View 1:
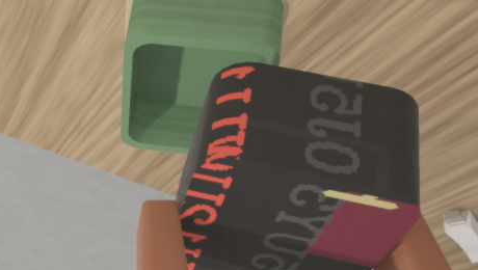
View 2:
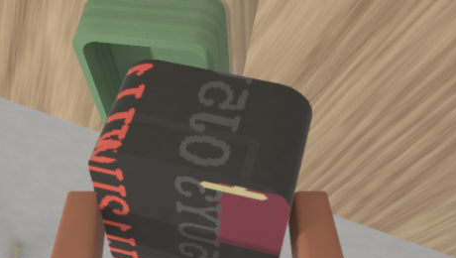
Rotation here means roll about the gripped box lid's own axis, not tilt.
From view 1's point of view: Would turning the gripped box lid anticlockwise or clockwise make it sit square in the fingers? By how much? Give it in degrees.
0.2 degrees clockwise
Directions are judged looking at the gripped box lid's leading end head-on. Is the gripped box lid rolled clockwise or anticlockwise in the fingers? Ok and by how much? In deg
0.2 degrees clockwise
